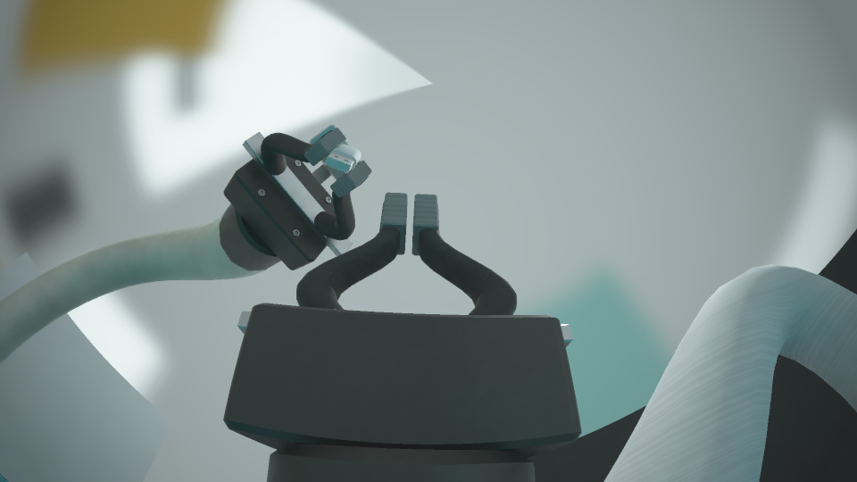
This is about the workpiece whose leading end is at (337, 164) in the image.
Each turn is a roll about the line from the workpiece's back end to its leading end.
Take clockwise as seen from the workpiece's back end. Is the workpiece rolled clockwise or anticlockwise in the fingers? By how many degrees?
30° clockwise
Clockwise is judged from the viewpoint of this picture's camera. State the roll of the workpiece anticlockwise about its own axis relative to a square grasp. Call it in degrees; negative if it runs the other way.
30
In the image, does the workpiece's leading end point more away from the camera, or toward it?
Toward
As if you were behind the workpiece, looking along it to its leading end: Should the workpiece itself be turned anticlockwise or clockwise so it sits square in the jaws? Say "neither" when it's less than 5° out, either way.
Anticlockwise
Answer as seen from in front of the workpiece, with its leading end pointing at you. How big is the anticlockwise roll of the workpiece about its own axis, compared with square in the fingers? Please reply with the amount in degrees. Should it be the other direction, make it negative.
30
